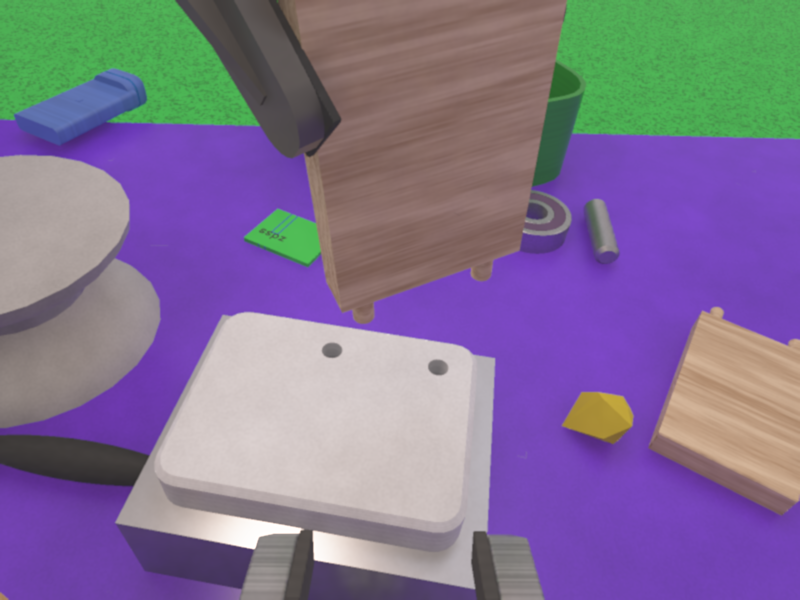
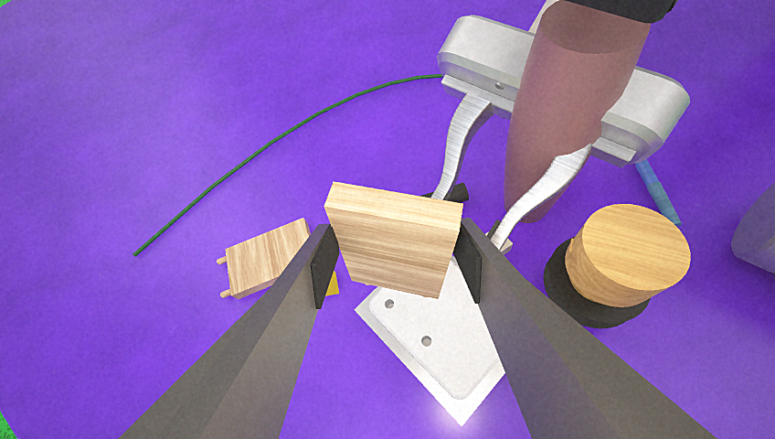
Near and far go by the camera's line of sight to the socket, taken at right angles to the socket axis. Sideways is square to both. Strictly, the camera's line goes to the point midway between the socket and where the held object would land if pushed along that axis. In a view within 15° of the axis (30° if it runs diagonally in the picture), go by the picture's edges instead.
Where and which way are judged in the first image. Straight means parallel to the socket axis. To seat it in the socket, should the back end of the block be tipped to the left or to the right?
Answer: right
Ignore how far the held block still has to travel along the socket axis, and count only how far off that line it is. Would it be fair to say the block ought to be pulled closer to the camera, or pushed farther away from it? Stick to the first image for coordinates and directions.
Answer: pushed
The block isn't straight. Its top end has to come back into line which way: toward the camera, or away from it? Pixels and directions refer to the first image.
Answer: away
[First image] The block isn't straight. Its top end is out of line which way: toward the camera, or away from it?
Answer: toward
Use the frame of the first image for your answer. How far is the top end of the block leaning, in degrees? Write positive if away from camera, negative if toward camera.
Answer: -5°
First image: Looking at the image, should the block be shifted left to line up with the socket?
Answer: Yes
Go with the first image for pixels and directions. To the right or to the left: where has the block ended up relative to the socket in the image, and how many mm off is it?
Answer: To the right, 7.8 mm
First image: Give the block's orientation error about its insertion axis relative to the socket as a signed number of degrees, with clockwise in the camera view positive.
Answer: -33°
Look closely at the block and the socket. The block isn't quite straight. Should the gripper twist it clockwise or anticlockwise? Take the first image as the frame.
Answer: clockwise
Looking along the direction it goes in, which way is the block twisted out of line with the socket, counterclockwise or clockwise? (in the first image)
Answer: It's twisted 33° counterclockwise out of line.
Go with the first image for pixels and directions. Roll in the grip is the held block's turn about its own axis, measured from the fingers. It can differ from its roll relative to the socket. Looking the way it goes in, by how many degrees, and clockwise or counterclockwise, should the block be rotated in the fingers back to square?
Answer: It should be rotated 15° counterclockwise back to square.
